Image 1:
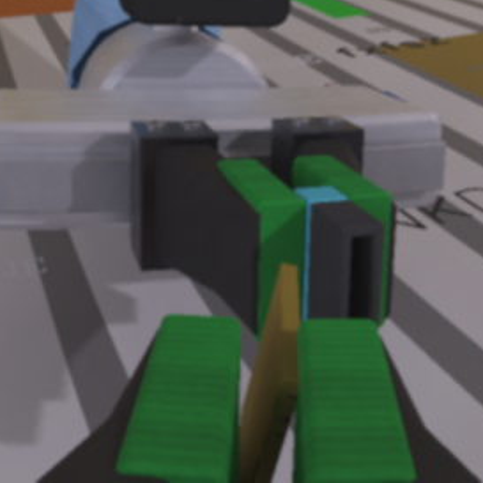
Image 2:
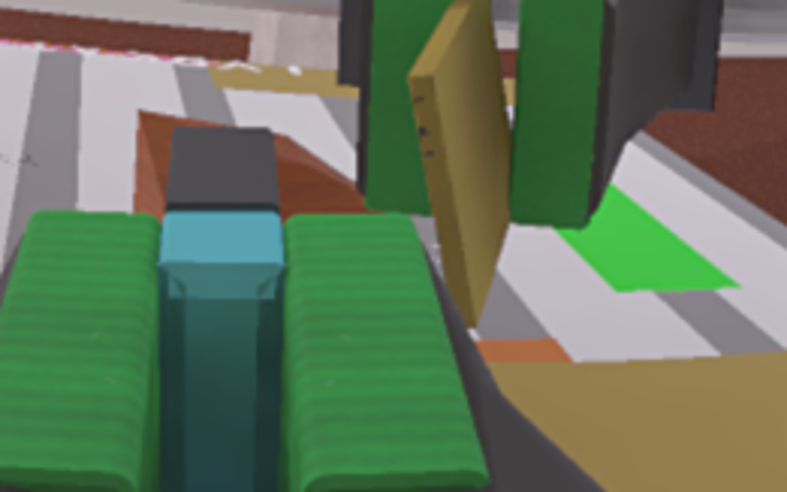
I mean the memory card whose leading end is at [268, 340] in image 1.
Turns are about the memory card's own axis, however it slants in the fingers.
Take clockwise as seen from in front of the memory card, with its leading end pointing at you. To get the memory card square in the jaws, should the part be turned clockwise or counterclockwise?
clockwise

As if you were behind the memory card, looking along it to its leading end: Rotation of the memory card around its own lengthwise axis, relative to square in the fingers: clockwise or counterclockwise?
clockwise

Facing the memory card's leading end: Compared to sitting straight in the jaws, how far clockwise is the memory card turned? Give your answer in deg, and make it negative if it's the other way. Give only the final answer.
-12
